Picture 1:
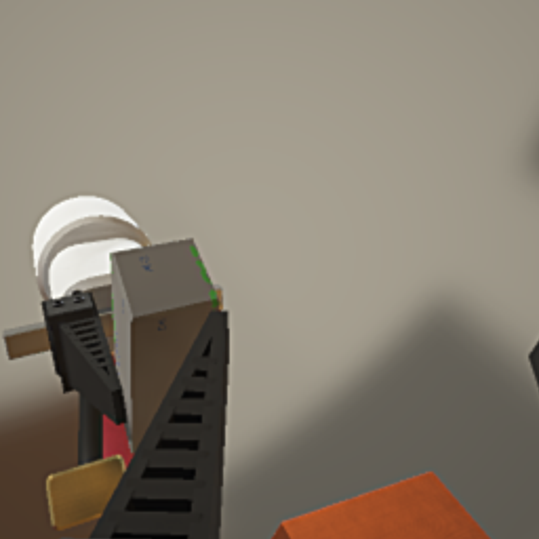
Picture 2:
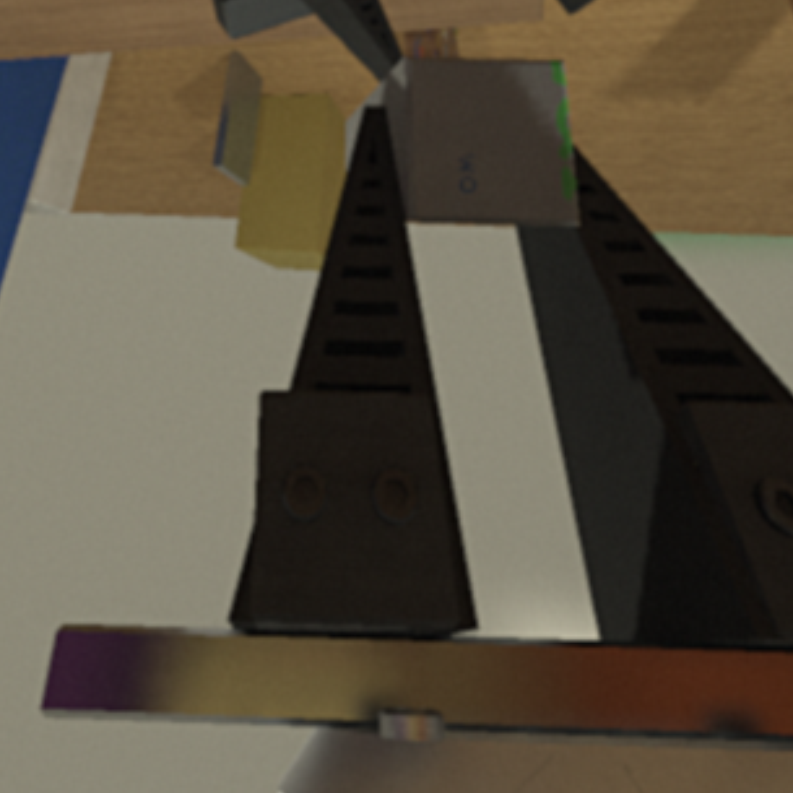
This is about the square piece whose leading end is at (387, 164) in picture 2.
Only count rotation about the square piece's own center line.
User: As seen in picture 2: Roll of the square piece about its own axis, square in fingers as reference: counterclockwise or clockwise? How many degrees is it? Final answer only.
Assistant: 0 degrees
